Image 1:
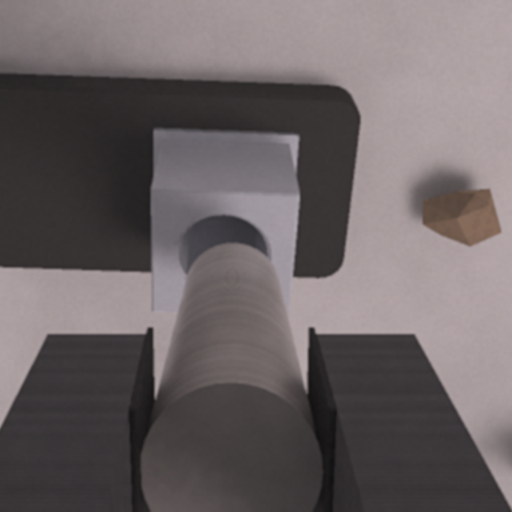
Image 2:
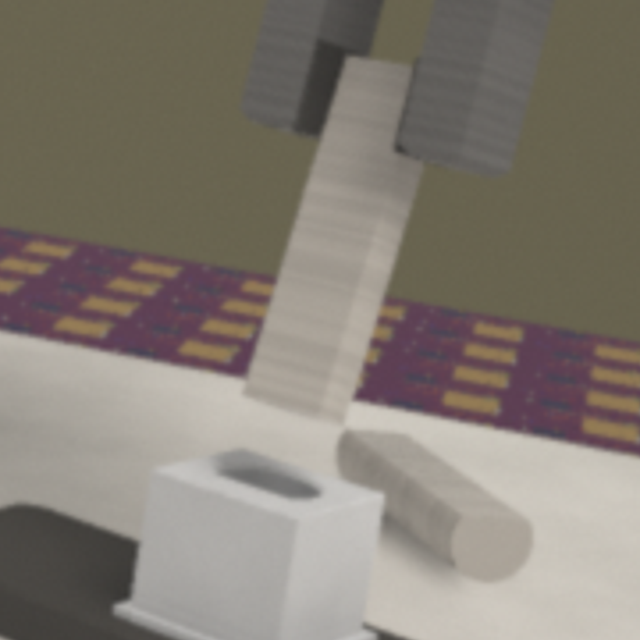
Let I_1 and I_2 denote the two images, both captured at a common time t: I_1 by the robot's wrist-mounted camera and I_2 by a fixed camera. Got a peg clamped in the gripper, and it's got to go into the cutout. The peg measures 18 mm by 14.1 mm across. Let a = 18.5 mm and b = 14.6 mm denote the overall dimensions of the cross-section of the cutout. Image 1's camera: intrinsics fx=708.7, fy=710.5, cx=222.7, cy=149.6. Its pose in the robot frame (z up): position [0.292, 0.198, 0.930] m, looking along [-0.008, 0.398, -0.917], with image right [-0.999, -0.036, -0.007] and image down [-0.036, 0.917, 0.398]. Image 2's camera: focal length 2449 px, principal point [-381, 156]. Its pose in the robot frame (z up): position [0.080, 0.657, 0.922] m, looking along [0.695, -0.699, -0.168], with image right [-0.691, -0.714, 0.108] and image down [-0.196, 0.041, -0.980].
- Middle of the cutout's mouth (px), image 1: [222, 256]
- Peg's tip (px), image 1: [232, 290]
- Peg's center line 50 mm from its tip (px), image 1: [231, 411]
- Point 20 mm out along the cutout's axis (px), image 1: [222, 316]
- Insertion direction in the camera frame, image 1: [0.01, -0.40, 0.92]
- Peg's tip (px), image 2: [292, 409]
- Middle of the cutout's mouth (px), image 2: [268, 481]
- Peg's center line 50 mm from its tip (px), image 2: [375, 139]
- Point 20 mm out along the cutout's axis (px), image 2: [285, 371]
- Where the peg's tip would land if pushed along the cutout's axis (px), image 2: [280, 483]
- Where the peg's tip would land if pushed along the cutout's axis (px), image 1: [232, 252]

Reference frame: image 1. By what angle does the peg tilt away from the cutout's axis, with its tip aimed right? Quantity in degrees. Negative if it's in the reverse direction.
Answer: 1

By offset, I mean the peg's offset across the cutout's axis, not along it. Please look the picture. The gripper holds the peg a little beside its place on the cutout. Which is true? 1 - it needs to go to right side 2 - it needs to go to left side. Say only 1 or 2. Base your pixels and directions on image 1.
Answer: 2

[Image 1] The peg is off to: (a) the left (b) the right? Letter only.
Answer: b

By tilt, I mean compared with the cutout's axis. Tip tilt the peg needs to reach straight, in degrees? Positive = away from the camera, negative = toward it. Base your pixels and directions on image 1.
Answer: -19°

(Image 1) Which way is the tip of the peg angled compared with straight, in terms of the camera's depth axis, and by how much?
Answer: Away from the camera, 19°

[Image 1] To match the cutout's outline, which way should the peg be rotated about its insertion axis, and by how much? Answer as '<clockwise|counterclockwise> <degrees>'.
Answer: clockwise 2

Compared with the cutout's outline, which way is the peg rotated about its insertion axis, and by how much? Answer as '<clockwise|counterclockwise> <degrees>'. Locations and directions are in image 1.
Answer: counterclockwise 2

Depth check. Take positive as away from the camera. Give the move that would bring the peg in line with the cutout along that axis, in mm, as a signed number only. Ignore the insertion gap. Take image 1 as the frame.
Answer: +0.9

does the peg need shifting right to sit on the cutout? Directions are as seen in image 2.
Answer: no

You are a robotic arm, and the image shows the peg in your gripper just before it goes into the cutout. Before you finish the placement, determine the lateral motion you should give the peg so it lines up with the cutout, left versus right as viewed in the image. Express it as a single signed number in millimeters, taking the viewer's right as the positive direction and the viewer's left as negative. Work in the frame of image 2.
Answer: -2.1 mm

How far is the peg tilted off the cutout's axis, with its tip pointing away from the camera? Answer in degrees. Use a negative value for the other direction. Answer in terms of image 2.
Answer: -17
